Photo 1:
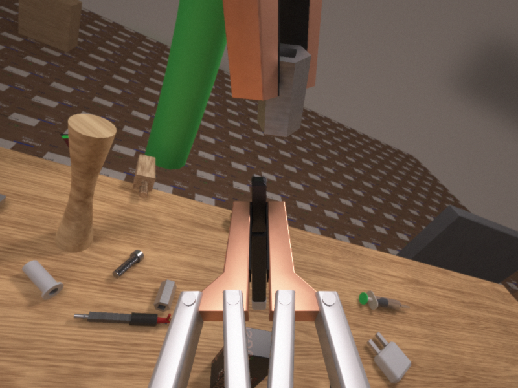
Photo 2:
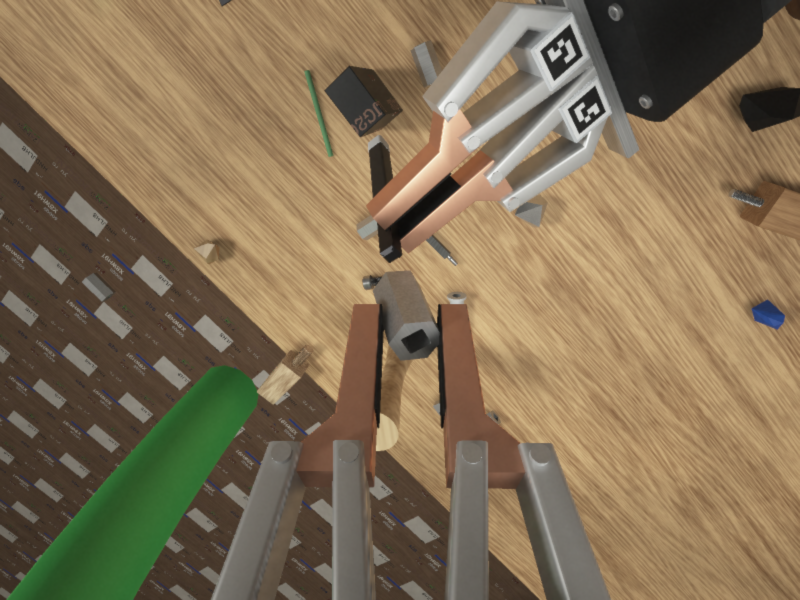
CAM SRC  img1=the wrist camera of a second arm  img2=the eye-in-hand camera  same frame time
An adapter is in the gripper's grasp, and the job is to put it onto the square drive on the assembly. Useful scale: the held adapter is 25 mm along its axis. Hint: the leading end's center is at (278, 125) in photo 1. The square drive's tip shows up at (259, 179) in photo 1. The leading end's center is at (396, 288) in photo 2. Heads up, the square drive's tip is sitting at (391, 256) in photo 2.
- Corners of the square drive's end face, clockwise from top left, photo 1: (252, 175), (265, 175), (265, 182), (252, 182)
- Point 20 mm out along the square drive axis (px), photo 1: (259, 135)
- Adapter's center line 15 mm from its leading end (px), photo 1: (282, 85)
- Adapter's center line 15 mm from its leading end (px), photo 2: (407, 317)
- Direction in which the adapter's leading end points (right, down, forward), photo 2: [-0.22, -0.59, 0.78]
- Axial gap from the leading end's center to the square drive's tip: 26 mm
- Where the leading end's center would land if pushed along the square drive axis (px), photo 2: (390, 238)
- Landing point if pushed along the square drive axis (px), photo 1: (276, 185)

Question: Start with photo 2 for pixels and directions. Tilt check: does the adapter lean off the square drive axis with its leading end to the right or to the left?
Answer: Left

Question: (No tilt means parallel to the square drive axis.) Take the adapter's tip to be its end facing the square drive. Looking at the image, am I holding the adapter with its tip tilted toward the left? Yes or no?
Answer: Yes

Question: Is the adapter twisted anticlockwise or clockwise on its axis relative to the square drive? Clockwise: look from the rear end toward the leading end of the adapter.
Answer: Clockwise

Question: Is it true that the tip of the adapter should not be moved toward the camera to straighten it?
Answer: No

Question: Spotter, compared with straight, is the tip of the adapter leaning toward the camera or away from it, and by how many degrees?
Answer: Away from the camera, 7.1°

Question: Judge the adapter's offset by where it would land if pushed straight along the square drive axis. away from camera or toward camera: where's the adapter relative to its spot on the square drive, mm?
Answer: toward camera, 9 mm

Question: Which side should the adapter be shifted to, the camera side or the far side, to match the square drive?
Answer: The far side, 9 mm.

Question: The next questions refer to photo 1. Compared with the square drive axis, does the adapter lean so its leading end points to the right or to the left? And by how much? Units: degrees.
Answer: 2.1 degrees left

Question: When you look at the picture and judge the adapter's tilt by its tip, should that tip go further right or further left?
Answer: The tip should go further right.
